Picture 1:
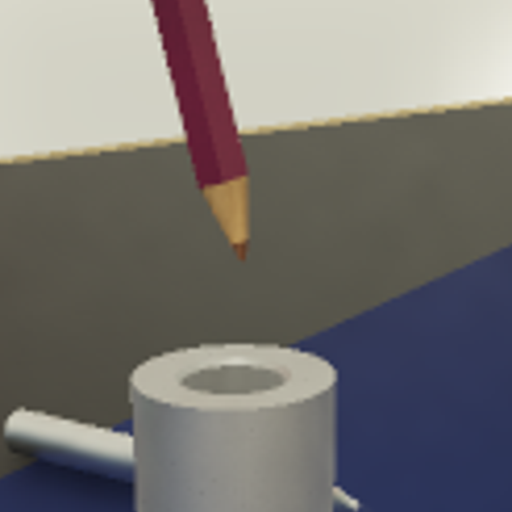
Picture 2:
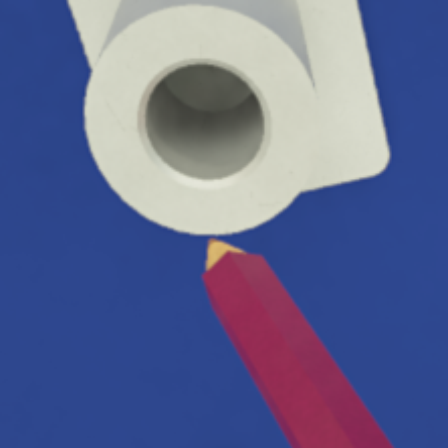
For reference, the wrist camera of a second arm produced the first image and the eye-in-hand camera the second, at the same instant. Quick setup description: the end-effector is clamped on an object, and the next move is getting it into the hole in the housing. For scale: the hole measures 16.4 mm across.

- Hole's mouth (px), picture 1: (233, 375)
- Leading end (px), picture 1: (243, 261)
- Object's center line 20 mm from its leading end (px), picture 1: (211, 130)
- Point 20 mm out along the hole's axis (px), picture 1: (232, 245)
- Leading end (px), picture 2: (212, 241)
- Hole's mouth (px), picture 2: (205, 125)
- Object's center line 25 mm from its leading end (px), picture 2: (264, 326)
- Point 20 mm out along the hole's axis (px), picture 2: (201, 171)
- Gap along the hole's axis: 15 mm
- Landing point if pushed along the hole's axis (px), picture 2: (213, 204)
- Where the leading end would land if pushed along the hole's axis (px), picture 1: (244, 353)
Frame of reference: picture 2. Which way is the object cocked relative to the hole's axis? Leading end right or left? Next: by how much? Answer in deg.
Left, 15°
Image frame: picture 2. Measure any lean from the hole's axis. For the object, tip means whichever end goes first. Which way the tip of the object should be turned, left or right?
It should be turned to the right.
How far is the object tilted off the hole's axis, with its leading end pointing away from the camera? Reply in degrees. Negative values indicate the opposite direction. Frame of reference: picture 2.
-1
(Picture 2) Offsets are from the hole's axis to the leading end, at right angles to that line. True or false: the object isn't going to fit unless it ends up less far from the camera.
True
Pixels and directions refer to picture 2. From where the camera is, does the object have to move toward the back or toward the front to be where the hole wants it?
front
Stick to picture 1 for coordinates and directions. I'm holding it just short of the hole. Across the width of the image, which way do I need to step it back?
To the left.
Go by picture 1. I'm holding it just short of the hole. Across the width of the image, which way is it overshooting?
To the right.
